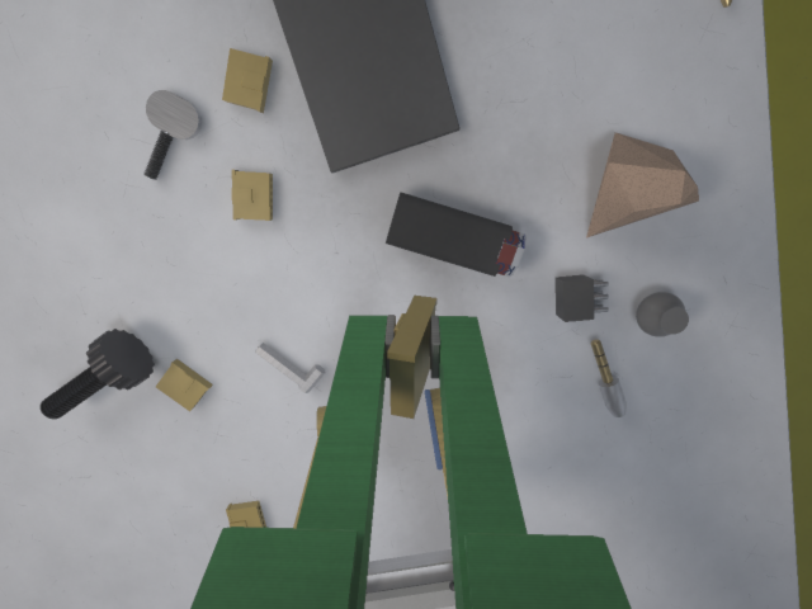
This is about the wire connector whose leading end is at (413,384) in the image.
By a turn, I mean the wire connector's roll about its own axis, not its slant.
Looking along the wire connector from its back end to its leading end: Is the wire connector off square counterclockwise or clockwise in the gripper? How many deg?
clockwise, 13°
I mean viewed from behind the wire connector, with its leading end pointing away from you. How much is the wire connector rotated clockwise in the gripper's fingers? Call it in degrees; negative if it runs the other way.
13
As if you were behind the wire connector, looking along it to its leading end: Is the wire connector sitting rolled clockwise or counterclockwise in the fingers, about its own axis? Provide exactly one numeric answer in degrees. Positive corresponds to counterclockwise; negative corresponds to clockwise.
-13
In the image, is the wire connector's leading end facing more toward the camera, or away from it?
away
